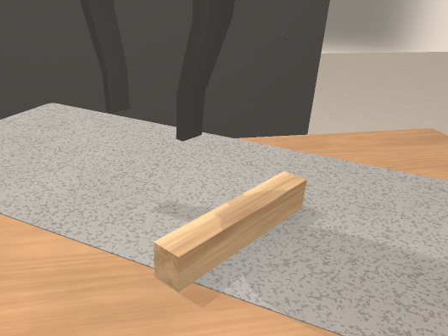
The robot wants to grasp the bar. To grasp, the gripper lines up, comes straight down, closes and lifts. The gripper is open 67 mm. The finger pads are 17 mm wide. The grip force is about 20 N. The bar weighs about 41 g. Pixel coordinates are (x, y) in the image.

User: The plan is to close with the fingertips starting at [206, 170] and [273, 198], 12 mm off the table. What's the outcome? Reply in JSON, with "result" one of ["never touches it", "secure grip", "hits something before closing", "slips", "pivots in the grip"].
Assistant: {"result": "hits something before closing"}
